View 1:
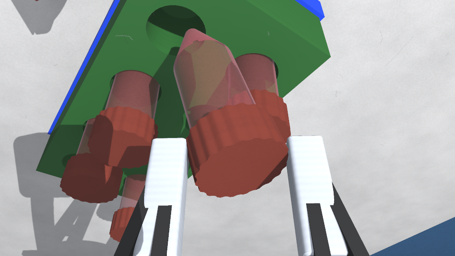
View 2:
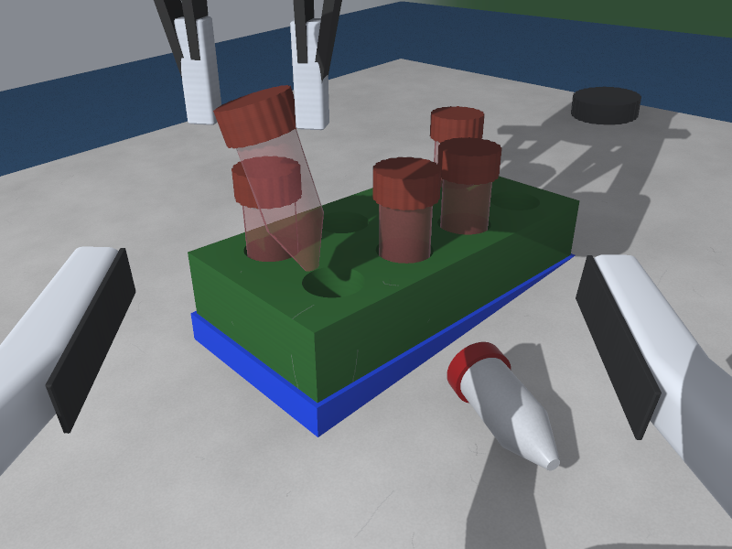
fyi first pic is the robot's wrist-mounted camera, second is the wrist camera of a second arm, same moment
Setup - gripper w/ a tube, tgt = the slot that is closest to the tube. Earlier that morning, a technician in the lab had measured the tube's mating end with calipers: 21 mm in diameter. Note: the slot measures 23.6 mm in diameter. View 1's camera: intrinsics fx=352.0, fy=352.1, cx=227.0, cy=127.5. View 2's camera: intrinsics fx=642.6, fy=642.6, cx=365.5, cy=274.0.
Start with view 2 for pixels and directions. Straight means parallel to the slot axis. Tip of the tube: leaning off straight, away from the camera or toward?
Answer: Toward
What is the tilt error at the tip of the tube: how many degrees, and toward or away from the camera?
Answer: 4° toward the camera
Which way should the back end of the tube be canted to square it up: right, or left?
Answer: It should be canted right.
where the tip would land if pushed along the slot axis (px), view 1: [193, 23]
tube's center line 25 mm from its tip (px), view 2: [289, 204]
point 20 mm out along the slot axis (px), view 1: [171, 65]
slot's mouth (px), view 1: [176, 32]
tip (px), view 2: [311, 267]
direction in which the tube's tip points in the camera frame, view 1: [-0.28, -0.74, 0.62]
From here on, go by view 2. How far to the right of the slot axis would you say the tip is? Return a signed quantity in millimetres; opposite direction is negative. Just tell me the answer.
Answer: -7.8
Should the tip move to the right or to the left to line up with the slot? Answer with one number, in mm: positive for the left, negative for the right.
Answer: -7.8
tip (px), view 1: [191, 34]
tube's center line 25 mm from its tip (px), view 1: [208, 77]
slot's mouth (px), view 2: [333, 281]
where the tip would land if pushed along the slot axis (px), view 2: [312, 284]
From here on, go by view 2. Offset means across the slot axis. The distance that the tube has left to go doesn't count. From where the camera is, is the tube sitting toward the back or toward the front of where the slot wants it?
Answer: front
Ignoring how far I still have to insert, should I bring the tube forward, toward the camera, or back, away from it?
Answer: I should bring it back.
